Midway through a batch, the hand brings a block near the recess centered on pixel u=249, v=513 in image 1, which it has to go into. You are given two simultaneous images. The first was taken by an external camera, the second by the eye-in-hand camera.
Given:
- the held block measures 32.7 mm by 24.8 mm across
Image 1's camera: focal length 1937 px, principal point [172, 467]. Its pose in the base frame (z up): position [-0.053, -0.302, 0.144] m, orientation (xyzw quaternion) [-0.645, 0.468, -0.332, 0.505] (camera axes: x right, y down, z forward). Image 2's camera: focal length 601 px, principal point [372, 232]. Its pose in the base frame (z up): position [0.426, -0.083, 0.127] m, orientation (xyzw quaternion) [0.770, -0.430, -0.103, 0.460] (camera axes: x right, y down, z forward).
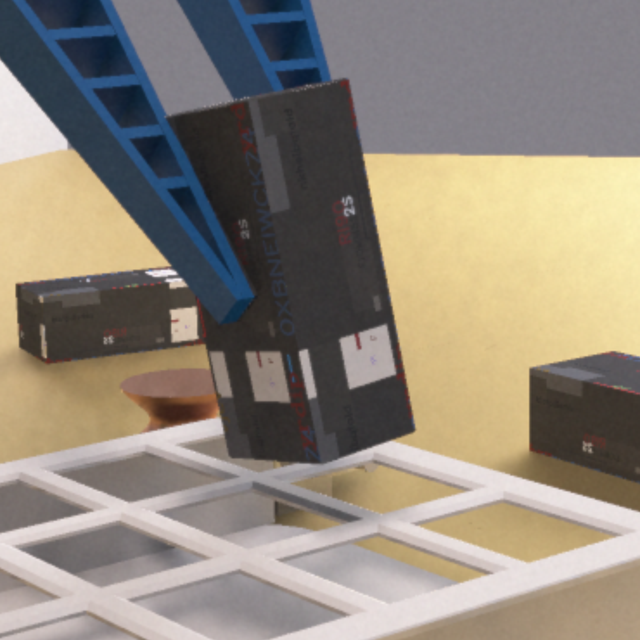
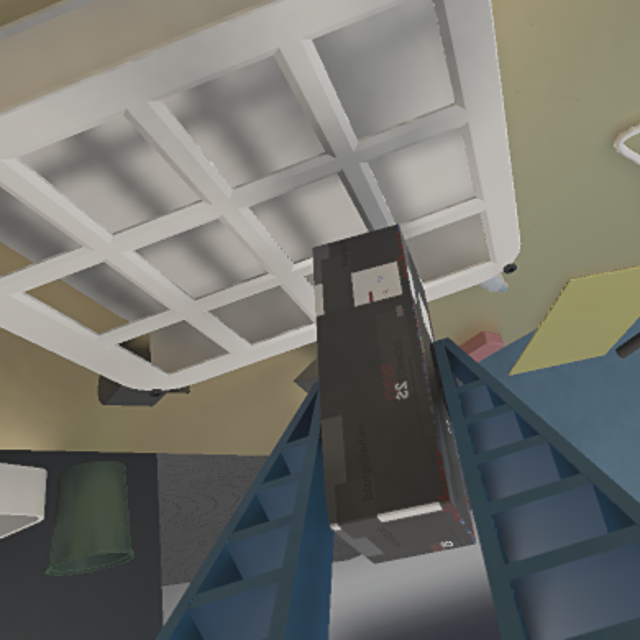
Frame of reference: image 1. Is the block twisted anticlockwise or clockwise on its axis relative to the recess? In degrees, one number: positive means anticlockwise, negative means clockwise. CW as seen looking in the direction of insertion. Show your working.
Across its tip, its midline runs from [273, 461] to [366, 429]
Matched to the recess, that would run from [274, 461] to [366, 429]
So it's rolled about 1° clockwise
Answer: -1
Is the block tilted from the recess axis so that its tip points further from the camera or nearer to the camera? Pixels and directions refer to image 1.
nearer
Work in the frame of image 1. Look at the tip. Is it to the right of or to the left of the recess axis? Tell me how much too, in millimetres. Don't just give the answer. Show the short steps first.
Tip at [321, 445], recess at [249, 513]
Gap along the axis ≈ 14.7 mm
Pushed straight in, it lands at [322, 513]
Its miss has a component of 72.6 px to the right
Scale that way ≈ 4.76 px/mm
Offset = 72.6 / 4.76 = 15.3 mm
Answer: 15.3 mm right
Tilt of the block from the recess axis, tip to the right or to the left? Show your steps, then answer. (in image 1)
Tip at [321, 445]
50 mm back along its center line: [273, 208]
If it were straight, that would be at [315, 205]
The difference has a component of 41.8 px to the left
At about 4.96 px/mm, that's 41.8 / 4.96 = 8.4 mm
Its rear end leans asin(8.4 / 50) = 10° that way, so its tip points to the right
Answer: right
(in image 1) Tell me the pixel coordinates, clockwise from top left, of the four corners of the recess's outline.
[152, 508], [251, 484], [350, 518], [248, 545]
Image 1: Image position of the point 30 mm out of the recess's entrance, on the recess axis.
[245, 374]
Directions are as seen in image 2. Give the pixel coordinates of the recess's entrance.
[314, 225]
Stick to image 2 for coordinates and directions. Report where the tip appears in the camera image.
[371, 269]
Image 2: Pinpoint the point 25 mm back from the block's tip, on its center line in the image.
[381, 343]
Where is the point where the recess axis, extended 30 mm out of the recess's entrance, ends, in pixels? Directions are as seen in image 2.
[334, 314]
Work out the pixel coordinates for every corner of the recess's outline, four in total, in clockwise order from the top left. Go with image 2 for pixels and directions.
[247, 210], [337, 176], [371, 238], [294, 267]
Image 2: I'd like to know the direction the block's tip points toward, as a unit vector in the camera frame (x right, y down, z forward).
[-0.11, -0.73, 0.67]
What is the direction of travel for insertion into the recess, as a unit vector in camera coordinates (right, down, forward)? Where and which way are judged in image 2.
[-0.24, -0.80, 0.56]
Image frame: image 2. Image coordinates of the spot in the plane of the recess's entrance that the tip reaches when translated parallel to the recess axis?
[360, 229]
